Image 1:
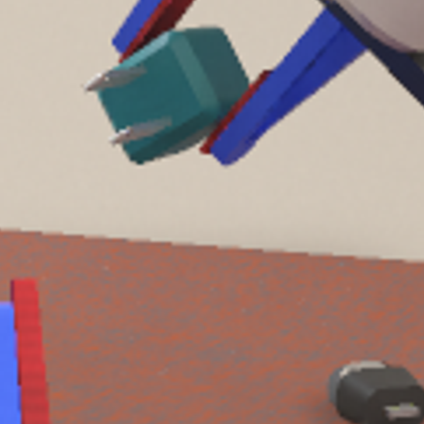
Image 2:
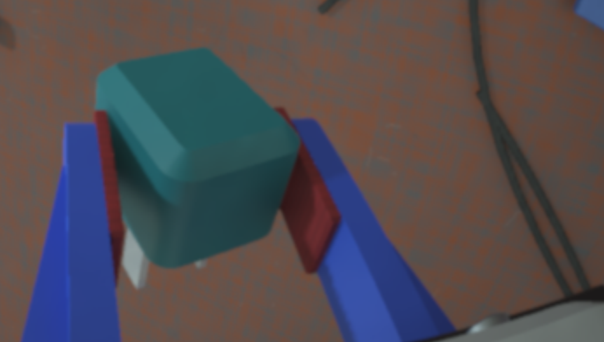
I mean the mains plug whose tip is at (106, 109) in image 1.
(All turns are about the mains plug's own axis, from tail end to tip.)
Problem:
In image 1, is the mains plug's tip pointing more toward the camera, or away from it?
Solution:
Toward
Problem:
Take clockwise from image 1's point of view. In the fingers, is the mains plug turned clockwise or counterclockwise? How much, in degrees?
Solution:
18° clockwise
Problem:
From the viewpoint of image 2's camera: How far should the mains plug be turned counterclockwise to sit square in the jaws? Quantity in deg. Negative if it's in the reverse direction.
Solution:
-18
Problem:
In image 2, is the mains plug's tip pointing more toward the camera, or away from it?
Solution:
Away
